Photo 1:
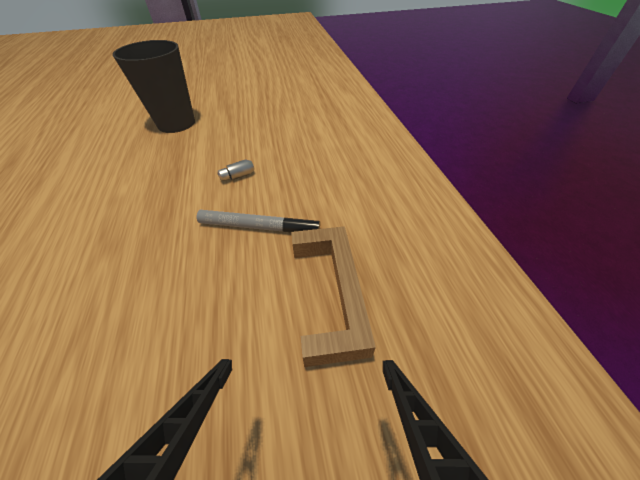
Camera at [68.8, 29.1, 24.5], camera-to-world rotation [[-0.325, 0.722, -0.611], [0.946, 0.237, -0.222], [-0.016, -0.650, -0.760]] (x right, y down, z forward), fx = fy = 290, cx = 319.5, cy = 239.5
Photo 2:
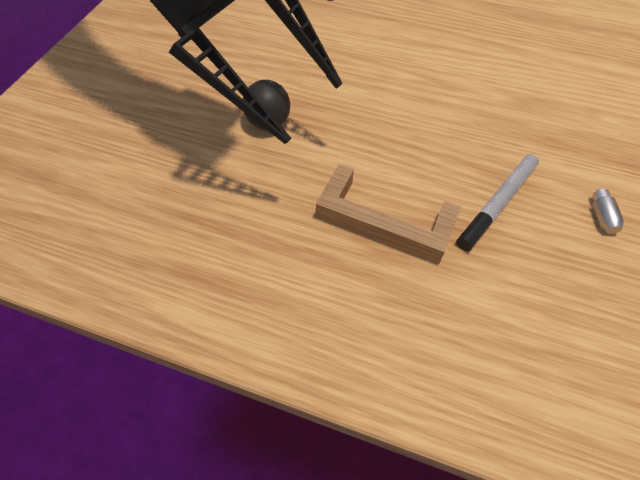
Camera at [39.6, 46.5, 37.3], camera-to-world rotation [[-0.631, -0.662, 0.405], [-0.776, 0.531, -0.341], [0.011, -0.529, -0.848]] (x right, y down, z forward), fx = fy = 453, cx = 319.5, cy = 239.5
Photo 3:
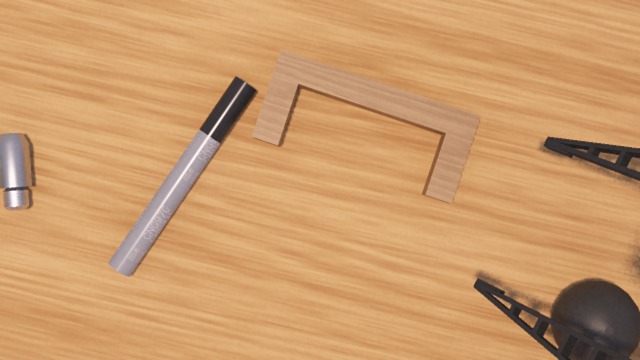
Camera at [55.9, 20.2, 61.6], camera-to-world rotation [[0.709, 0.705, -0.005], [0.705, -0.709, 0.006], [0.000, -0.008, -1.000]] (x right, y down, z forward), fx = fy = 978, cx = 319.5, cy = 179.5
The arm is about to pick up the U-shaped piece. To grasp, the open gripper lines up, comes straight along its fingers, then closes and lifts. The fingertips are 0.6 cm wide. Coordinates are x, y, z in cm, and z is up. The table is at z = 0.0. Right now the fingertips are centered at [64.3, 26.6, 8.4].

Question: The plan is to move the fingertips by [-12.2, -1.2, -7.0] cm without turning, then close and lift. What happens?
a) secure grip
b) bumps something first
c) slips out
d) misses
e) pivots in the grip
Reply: a

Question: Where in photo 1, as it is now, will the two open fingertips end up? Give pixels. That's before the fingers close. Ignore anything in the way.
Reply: [301, 260] and [383, 260]

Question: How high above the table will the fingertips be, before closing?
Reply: 1.4 cm

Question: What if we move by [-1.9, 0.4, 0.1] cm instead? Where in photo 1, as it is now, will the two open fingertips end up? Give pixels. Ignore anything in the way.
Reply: [254, 332] and [395, 333]

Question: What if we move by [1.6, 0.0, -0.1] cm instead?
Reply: [216, 397] and [375, 398]
